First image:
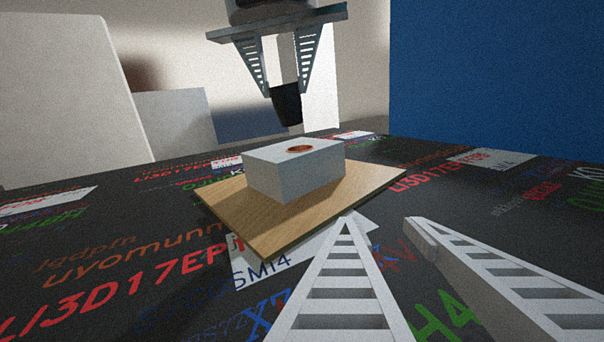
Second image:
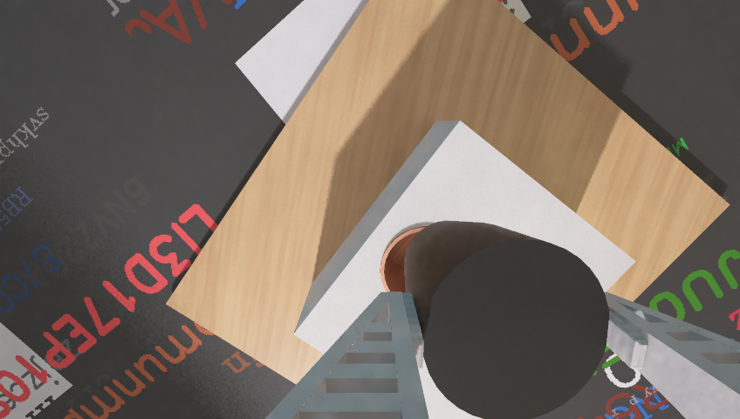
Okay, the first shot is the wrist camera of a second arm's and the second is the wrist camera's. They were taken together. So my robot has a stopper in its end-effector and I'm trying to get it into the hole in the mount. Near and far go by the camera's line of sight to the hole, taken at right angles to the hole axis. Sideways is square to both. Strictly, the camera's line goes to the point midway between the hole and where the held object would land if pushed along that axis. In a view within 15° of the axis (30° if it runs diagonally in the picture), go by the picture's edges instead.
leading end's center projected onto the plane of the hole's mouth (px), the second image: (428, 230)

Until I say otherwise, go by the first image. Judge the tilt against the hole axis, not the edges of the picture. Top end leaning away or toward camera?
toward

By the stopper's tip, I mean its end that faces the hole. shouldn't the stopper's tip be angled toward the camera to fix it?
yes
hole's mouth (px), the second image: (425, 270)
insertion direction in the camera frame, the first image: [0.11, 0.94, 0.32]
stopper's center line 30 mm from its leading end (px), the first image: (285, 92)

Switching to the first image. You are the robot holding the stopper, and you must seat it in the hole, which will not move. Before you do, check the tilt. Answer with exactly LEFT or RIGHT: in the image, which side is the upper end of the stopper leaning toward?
LEFT
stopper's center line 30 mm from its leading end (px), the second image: (497, 313)
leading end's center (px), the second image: (446, 262)
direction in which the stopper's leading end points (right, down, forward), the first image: [0.20, 0.90, 0.38]

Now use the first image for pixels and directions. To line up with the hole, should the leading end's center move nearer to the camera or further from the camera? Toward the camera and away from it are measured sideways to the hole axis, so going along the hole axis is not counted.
further
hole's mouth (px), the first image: (299, 148)
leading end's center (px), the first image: (292, 124)
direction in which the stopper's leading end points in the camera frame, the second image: [-0.07, -0.14, 0.99]
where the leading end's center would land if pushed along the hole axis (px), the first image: (296, 151)
